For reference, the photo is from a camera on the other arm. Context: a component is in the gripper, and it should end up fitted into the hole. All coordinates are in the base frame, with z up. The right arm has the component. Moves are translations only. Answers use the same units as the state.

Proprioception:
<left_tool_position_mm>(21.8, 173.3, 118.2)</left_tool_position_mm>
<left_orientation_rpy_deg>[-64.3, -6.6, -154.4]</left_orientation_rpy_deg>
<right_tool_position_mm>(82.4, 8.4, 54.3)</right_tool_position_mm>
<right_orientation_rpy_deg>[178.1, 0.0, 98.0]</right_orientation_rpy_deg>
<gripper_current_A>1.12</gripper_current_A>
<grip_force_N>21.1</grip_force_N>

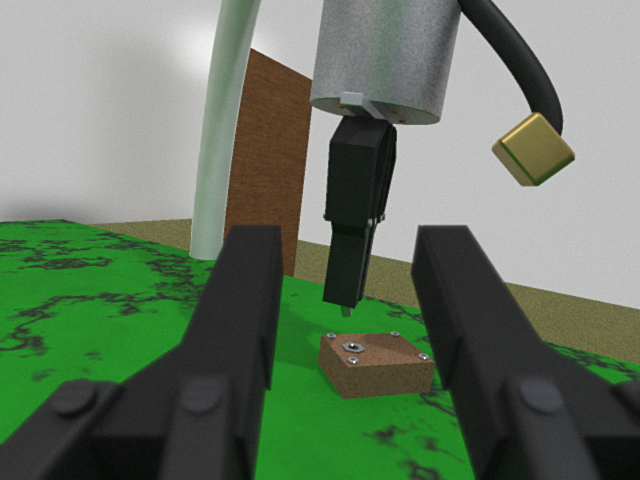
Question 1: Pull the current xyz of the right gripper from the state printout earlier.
(82.4, 8.4, 54.3)
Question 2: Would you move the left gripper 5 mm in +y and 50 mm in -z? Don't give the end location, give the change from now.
(0.0, 5.0, -50.0)
